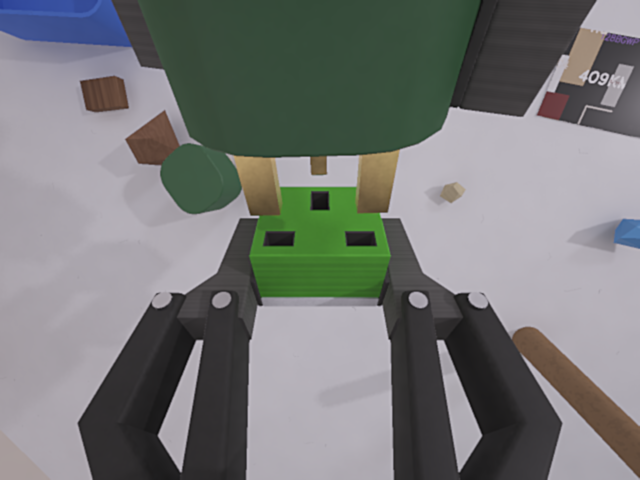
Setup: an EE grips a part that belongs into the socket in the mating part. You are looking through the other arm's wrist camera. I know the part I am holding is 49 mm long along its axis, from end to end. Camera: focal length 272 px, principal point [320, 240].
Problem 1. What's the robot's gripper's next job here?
Shift the part 7.1 mm away from the camera. Then guide it straight in.
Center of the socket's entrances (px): [320, 215]
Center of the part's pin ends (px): [319, 184]
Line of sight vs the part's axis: 56°
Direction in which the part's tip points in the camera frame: [0.03, 0.70, 0.71]
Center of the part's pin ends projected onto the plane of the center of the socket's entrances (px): [319, 232]
